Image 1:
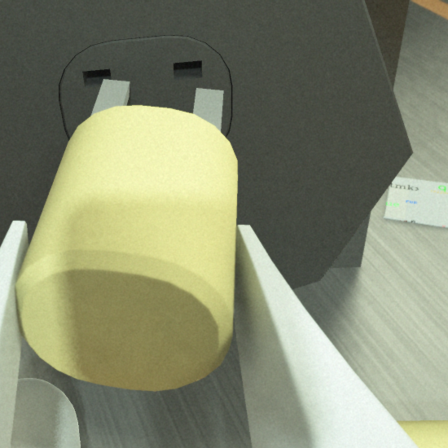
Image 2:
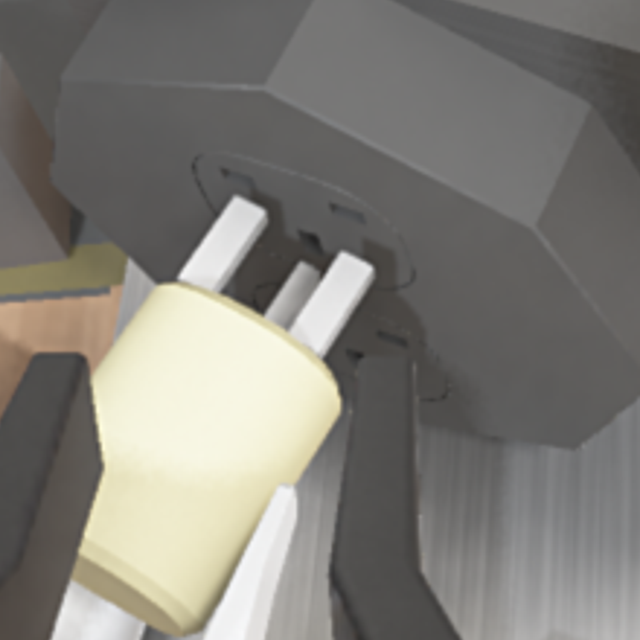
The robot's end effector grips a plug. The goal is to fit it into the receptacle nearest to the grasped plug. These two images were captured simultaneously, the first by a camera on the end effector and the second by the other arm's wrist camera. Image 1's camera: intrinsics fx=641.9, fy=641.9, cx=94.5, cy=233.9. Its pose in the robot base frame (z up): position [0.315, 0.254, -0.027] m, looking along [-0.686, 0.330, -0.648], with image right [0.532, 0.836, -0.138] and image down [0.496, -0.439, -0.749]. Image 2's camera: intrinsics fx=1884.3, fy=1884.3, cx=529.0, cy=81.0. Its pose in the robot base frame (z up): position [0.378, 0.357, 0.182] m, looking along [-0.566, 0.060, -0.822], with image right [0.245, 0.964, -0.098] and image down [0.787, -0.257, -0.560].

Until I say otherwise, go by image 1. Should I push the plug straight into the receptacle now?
No. Tilt the plug's rear end 6.0° to the right, pivoting on its tip. Twist it 8.3° anticlockwise, as seen from its rear end. Move the plug 3.6 mm to the left and 1.7 mm toward the viewer. Then slide it straight in.
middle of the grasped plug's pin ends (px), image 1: (159, 125)
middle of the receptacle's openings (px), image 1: (145, 108)
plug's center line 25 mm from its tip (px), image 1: (147, 187)
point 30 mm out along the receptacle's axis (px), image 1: (142, 179)
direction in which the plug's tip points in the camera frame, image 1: [0.18, -0.67, 0.72]
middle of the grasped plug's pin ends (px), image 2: (309, 256)
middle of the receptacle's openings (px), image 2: (303, 222)
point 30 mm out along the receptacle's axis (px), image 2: (227, 364)
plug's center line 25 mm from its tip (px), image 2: (234, 370)
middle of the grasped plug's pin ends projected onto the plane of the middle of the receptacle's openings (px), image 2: (322, 233)
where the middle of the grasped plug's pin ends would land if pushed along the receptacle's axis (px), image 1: (159, 114)
